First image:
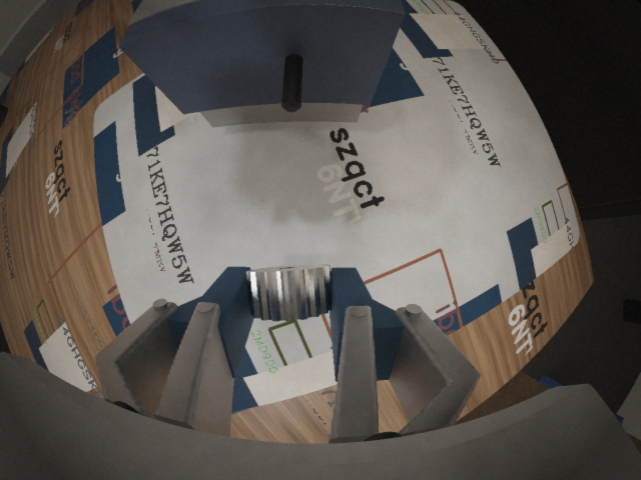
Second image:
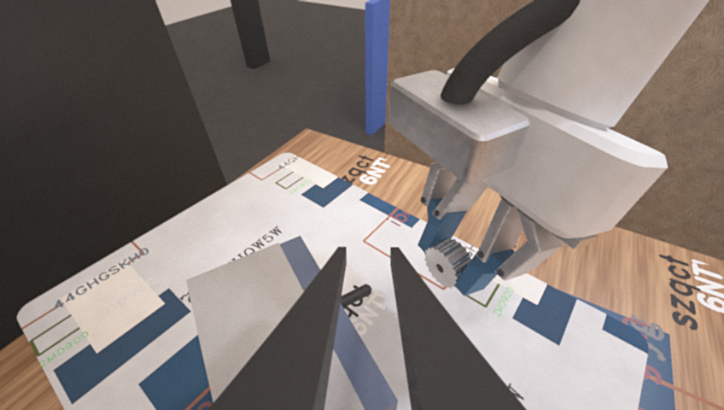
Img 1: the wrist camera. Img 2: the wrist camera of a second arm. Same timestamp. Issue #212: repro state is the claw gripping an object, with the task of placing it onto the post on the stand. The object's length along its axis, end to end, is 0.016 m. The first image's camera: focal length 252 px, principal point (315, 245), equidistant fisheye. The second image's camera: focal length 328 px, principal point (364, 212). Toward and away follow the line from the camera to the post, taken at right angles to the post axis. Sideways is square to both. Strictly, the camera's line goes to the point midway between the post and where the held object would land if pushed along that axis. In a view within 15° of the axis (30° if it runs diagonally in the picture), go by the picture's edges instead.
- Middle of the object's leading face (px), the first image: (288, 267)
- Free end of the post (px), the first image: (291, 109)
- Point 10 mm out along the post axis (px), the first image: (290, 134)
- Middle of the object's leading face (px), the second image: (439, 268)
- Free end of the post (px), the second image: (370, 287)
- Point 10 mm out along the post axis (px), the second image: (384, 280)
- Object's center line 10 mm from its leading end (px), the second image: (450, 261)
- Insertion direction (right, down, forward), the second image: [-0.86, 0.36, -0.35]
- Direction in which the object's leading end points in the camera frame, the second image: [-0.82, 0.41, -0.40]
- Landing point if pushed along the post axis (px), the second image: (371, 304)
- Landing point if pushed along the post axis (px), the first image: (290, 130)
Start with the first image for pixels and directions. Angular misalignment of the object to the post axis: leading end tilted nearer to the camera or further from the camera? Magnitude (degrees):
0.6° further
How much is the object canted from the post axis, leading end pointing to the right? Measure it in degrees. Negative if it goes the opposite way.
-4.5
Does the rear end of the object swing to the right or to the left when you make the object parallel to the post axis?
Left
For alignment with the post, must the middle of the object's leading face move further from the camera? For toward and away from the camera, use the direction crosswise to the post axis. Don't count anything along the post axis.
No
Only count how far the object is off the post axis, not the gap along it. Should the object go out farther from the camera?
No
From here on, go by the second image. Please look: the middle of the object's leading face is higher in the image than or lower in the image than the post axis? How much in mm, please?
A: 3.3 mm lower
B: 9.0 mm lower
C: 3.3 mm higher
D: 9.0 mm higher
B
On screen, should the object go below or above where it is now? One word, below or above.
above
